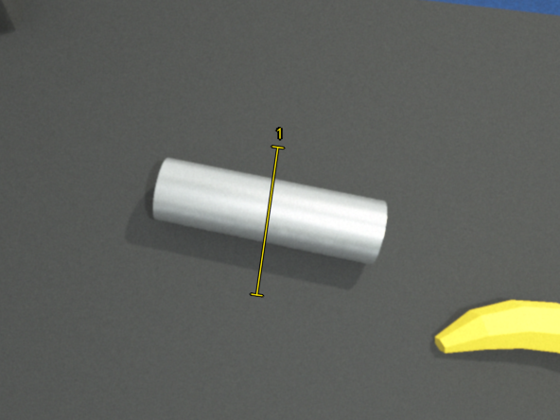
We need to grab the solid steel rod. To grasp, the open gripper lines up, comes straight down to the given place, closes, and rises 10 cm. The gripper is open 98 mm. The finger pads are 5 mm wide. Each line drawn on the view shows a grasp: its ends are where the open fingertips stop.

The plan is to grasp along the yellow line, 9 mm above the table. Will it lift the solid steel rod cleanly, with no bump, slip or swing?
Yes.
